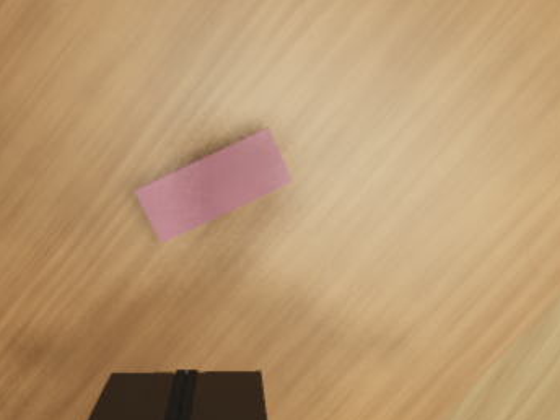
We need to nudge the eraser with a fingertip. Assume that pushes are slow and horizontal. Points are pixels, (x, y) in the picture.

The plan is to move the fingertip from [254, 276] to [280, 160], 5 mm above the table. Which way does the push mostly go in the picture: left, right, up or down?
up

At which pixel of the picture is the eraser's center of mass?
[214, 184]

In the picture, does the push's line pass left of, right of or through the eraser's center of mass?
Right of it

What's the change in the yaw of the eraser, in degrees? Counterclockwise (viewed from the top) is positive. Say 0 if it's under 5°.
32
